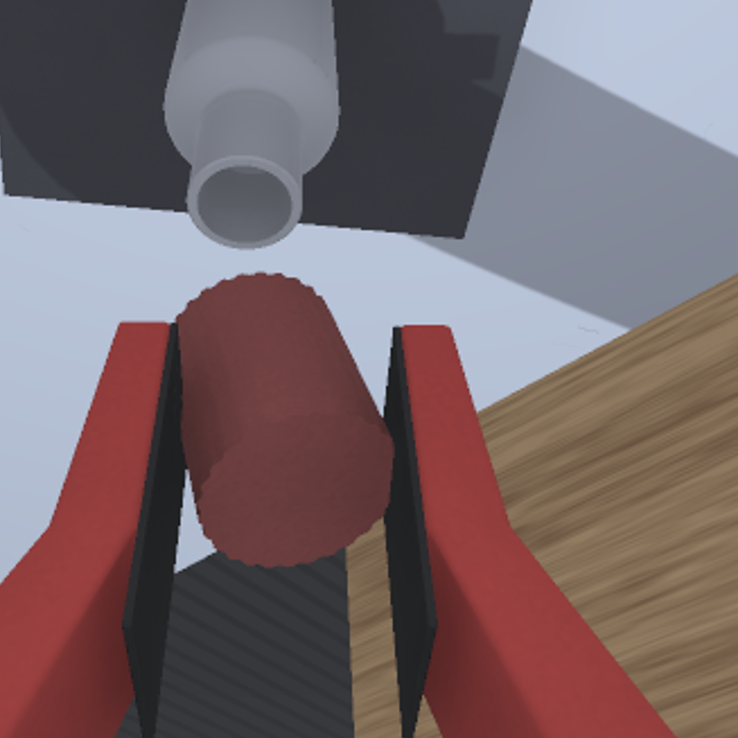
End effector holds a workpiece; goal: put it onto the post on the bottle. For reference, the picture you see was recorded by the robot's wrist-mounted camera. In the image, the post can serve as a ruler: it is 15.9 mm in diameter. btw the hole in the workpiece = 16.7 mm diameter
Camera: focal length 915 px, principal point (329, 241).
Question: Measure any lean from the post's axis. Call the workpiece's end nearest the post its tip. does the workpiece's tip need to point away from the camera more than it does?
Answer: no
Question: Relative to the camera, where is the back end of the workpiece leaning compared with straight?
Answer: Toward the camera
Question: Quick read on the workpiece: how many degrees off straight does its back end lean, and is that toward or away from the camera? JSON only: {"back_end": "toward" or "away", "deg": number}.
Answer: {"back_end": "toward", "deg": 8}
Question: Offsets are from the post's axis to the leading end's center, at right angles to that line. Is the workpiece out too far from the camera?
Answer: Yes
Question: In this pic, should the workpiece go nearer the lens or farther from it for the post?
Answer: Nearer
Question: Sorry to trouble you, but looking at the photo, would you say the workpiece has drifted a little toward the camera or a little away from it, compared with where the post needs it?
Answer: away
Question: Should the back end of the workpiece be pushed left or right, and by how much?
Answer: Left, 13°
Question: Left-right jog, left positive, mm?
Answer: 2.1 mm
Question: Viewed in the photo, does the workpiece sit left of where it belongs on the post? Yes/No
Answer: No
